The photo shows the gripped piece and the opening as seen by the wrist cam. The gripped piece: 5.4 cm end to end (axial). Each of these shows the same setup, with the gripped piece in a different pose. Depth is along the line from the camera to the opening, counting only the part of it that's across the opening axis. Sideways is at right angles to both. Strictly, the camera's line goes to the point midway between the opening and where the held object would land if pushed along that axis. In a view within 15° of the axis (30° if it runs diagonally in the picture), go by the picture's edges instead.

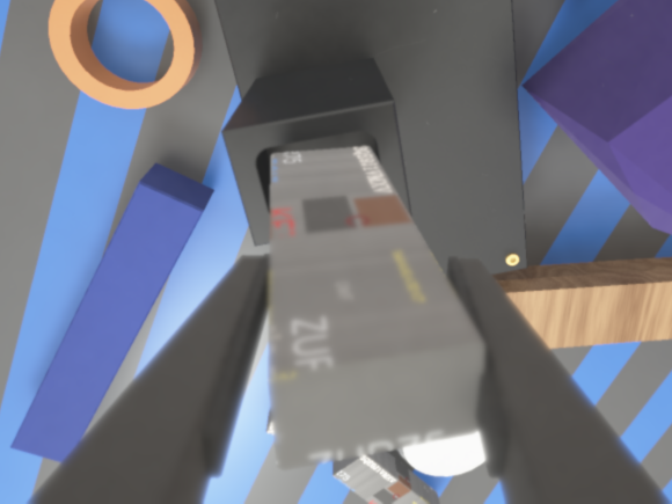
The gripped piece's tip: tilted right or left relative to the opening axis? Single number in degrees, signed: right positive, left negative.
-6

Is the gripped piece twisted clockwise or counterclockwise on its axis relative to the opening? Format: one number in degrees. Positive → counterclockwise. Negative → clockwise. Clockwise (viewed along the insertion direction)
-9

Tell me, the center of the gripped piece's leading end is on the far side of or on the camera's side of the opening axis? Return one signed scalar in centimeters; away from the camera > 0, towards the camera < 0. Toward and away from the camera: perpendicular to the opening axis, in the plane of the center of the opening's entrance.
-0.2

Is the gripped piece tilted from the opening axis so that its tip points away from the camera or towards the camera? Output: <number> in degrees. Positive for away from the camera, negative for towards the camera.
2

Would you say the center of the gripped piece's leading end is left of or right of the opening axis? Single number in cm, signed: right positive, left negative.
0.0
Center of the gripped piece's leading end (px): [323, 176]
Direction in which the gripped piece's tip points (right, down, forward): [-0.20, -0.33, 0.92]
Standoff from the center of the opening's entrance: 0.5 cm

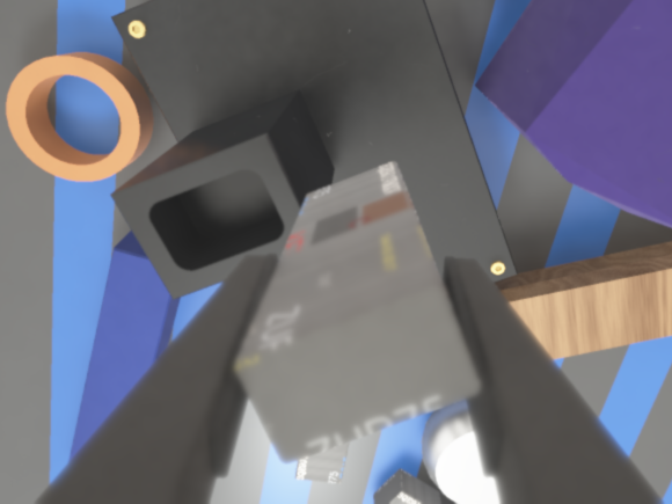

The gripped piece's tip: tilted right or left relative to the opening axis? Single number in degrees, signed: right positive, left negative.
2

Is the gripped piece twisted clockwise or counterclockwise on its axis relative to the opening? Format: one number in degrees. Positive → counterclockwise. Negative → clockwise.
0

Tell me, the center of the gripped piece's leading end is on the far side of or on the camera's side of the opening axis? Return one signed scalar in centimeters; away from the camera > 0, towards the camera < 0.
-1.5

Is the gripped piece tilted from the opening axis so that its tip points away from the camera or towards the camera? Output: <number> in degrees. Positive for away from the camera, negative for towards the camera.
7

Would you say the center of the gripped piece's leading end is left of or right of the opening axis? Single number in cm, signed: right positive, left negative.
2.5
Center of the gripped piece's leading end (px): [360, 202]
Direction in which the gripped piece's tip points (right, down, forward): [-0.04, -0.18, 0.98]
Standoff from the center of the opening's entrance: 0.2 cm

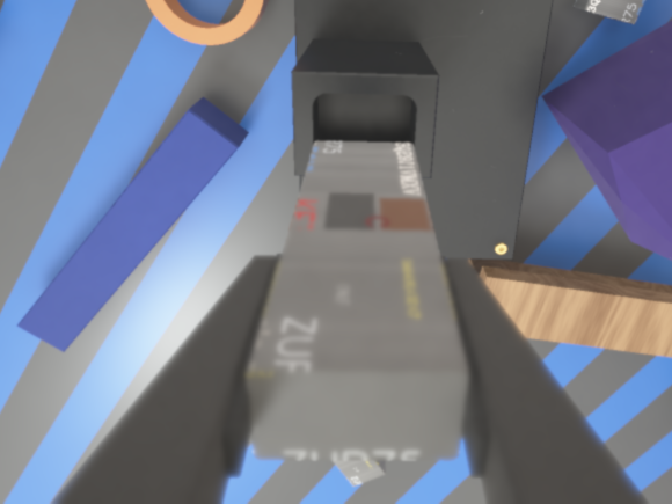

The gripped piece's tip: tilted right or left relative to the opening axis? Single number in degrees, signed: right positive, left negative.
0

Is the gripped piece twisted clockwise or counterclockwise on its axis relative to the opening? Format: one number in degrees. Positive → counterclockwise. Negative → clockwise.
0

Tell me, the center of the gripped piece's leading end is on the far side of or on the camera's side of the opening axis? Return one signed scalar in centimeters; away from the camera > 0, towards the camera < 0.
0.0

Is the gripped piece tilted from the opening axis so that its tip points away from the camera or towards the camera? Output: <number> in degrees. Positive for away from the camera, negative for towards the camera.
0

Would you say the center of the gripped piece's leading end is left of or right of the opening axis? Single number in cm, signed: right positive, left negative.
0.0
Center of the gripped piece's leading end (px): [363, 168]
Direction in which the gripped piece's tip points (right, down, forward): [-0.02, -0.37, 0.93]
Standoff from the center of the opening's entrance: 2.4 cm

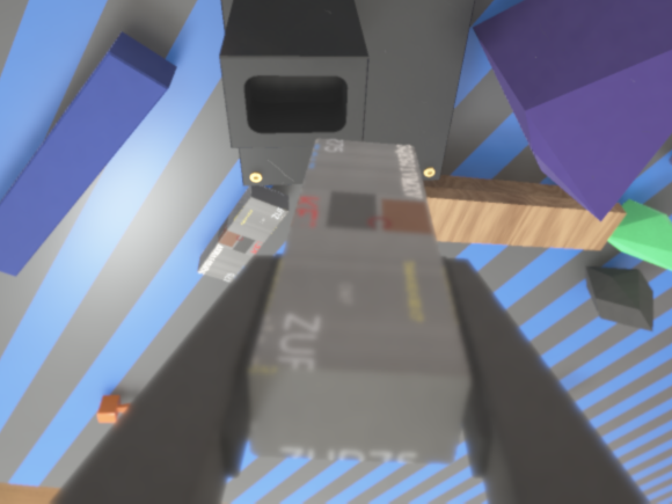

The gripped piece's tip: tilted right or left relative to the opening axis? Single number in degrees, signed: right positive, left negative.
6

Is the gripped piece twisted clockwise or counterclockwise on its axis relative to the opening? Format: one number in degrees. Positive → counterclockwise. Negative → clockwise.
-2

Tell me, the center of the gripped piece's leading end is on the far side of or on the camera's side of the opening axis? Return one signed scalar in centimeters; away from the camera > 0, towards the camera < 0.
-0.4

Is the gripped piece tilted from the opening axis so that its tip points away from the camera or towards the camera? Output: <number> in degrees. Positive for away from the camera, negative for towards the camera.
17

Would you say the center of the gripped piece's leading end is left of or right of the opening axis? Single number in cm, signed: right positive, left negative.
1.3
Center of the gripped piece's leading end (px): [363, 168]
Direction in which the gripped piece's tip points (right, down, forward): [-0.02, -0.37, 0.93]
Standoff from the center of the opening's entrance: 3.1 cm

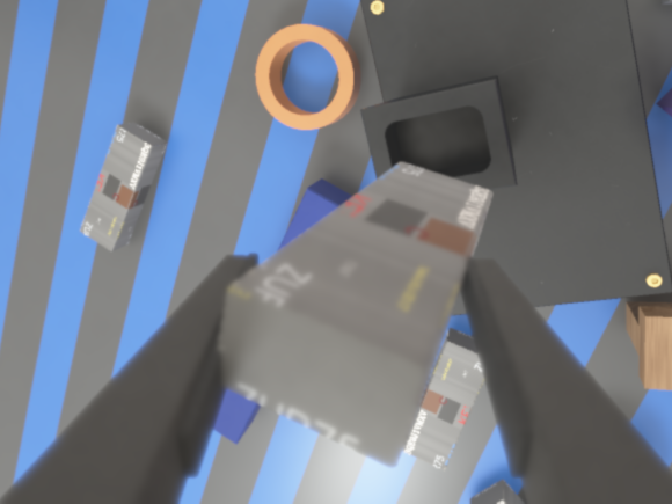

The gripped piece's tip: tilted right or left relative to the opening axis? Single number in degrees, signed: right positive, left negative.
5

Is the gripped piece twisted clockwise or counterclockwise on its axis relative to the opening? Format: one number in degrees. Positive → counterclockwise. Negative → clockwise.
-28

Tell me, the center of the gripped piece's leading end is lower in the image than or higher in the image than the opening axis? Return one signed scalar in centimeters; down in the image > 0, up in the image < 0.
0.6

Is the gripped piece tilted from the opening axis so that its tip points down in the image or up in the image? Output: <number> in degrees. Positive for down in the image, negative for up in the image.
-1

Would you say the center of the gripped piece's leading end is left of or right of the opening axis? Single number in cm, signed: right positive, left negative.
0.4
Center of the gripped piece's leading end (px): [437, 201]
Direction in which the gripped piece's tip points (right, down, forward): [0.31, -0.19, 0.93]

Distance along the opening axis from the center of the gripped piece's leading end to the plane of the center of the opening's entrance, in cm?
Can't tell exactly from nearly end-on: about 2.1 to 3.4 cm. A side view would help.

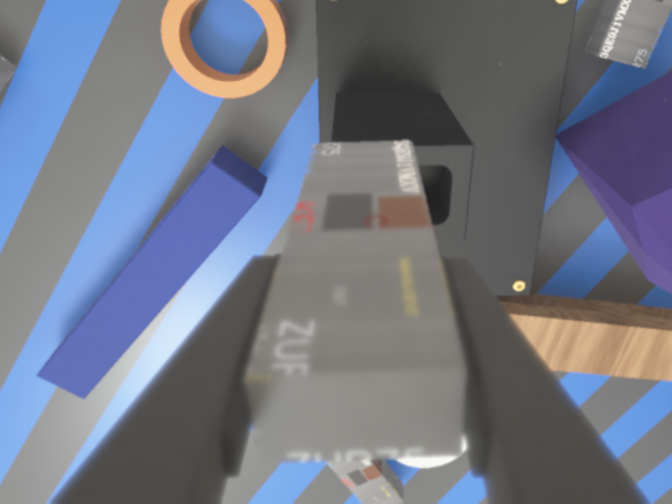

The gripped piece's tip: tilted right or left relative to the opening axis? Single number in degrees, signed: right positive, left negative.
2

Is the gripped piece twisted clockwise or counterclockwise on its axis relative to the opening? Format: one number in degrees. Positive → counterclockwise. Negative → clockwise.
2

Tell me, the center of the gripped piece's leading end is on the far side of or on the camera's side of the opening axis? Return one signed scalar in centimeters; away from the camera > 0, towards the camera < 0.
-1.7

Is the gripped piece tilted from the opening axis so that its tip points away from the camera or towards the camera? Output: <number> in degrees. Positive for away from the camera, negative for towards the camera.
0

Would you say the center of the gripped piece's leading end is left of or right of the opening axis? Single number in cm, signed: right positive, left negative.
-0.7
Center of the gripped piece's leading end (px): [363, 168]
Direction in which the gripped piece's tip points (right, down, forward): [-0.02, -0.37, 0.93]
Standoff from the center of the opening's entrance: 2.0 cm

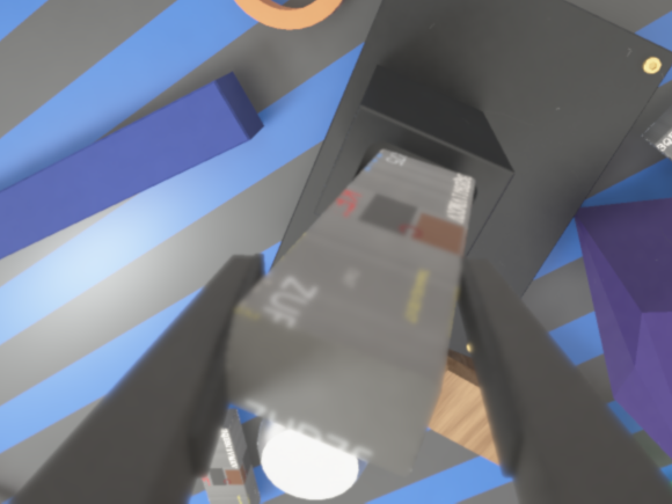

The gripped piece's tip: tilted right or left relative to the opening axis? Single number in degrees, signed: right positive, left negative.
9

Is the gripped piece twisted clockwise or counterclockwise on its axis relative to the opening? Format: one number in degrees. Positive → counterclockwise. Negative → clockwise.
9

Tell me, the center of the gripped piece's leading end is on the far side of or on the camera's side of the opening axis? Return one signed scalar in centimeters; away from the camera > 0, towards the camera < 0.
-0.3

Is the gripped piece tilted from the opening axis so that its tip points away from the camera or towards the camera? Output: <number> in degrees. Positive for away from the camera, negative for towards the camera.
5

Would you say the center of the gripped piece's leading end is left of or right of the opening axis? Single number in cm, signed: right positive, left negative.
0.2
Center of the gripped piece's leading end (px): [420, 189]
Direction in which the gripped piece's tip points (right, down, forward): [0.23, -0.26, 0.94]
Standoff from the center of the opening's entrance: 0.5 cm

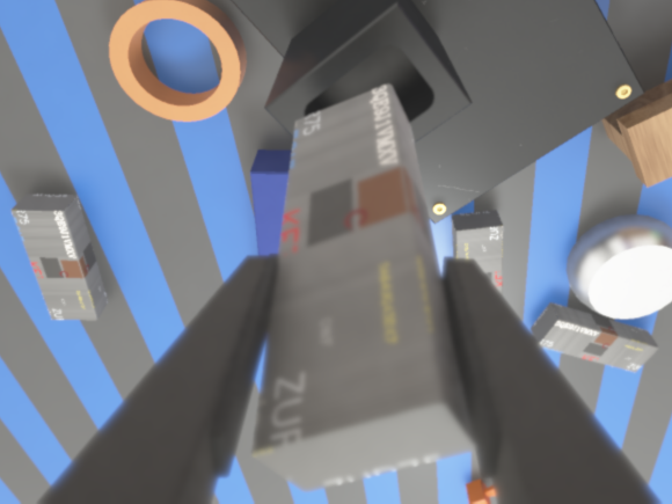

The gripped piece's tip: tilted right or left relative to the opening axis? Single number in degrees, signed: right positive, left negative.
-1

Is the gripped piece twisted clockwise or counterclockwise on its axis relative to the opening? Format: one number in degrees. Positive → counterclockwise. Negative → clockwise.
-15

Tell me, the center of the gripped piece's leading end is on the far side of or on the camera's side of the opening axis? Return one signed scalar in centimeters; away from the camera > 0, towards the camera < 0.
-0.1

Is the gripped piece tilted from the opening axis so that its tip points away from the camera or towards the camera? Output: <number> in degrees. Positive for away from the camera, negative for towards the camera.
-8

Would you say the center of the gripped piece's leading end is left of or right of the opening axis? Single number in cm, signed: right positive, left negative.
-0.3
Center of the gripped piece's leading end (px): [354, 125]
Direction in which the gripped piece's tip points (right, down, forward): [-0.06, -0.60, 0.80]
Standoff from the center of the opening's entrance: 1.1 cm
